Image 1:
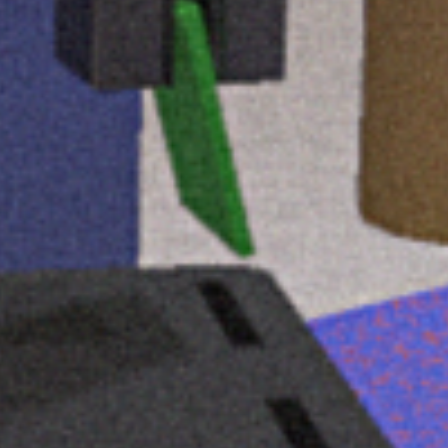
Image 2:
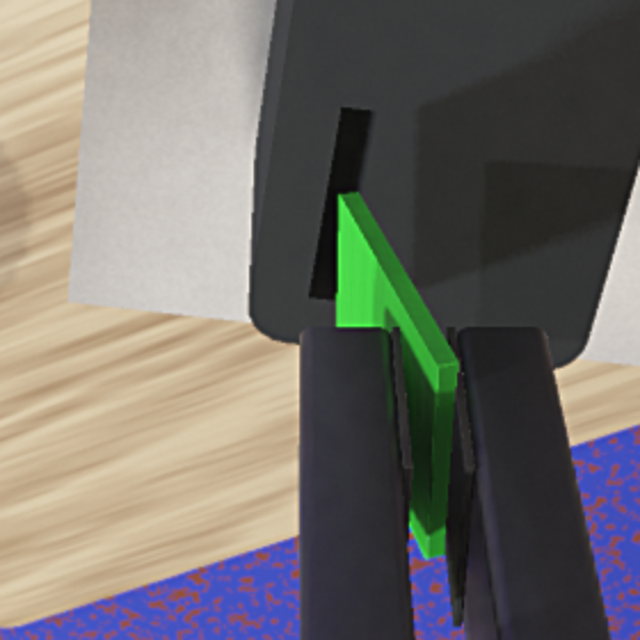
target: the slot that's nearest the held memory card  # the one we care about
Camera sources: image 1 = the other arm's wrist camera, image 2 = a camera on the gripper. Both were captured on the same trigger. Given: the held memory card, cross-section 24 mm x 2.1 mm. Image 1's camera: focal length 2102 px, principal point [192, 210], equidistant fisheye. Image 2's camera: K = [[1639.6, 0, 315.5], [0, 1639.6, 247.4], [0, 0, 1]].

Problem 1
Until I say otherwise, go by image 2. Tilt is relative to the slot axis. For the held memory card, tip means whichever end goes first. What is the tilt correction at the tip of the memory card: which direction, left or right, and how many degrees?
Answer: Right, 15°

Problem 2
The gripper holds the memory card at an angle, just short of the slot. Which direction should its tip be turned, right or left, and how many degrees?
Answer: Right, 15 degrees

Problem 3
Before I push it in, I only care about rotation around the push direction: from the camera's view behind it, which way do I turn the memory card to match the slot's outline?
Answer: Clockwise

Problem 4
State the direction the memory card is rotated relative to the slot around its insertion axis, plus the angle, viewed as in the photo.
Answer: counterclockwise, 8°

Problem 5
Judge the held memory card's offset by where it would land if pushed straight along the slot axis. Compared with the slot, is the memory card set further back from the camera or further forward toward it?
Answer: Further back

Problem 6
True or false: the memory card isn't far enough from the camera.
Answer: False
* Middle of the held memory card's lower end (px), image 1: [216, 230]
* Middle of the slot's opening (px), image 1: [228, 312]
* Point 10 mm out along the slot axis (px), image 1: [230, 236]
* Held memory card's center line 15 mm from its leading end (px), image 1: [190, 120]
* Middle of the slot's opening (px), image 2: [341, 207]
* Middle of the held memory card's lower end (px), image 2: [346, 285]
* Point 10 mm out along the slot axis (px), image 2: [343, 255]
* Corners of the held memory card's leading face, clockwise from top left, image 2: [339, 193], [357, 191], [353, 370], [335, 373]
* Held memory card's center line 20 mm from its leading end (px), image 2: [402, 391]
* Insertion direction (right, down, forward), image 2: [-0.01, -0.55, 0.84]
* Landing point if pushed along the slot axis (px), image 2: [344, 238]
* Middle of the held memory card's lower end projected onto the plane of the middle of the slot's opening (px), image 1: [214, 302]
